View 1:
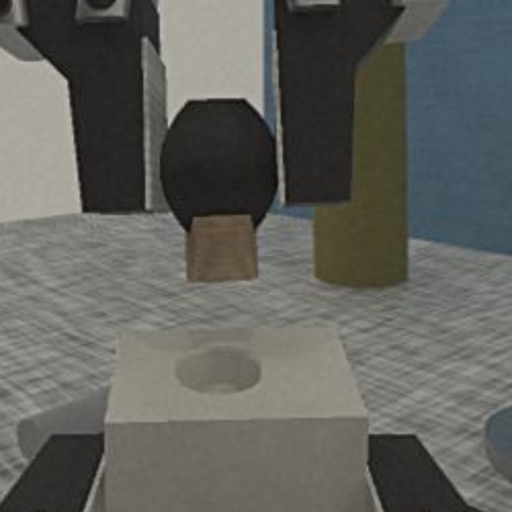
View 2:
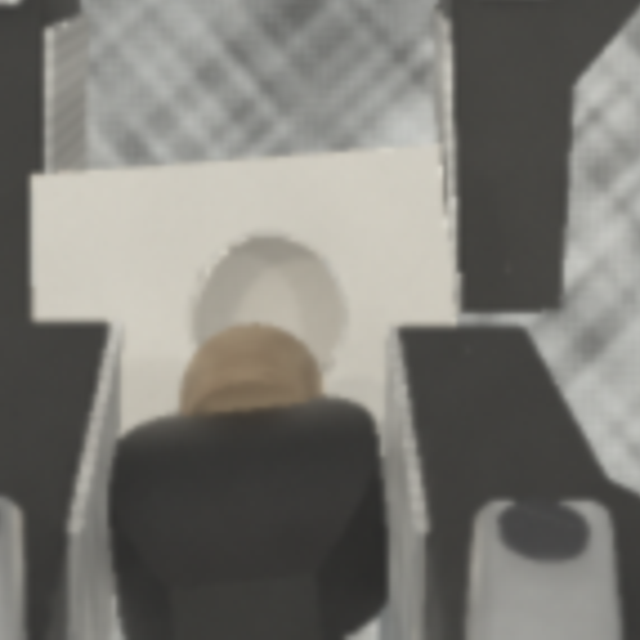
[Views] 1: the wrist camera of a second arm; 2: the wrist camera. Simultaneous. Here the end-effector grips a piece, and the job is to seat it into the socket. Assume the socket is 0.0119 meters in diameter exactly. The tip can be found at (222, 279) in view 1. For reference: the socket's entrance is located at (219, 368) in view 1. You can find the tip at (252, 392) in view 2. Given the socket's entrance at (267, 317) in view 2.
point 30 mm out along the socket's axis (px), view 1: (220, 161)
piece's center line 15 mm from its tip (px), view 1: (218, 174)
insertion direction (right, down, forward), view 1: [-0.01, 0.99, 0.17]
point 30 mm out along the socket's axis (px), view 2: (237, 349)
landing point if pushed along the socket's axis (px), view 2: (262, 376)
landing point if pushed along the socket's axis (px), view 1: (222, 353)
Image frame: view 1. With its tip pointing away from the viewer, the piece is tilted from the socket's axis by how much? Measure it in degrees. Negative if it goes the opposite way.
-21
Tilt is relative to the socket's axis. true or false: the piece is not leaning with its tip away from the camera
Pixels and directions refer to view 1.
true
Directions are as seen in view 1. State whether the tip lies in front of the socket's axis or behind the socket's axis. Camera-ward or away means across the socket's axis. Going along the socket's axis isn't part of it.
behind
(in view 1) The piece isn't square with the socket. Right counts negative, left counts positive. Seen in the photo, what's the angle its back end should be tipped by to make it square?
-3°
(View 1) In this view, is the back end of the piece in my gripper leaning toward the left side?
Yes
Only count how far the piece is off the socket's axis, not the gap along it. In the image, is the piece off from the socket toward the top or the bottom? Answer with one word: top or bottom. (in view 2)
bottom
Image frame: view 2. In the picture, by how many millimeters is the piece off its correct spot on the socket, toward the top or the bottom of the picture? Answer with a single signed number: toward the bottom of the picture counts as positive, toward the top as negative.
+4.2 mm
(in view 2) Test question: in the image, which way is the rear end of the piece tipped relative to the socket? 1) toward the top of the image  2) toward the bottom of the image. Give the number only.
2
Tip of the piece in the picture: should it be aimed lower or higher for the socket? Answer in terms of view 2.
lower
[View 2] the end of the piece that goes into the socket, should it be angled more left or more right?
right
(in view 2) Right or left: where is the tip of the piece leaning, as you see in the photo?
left
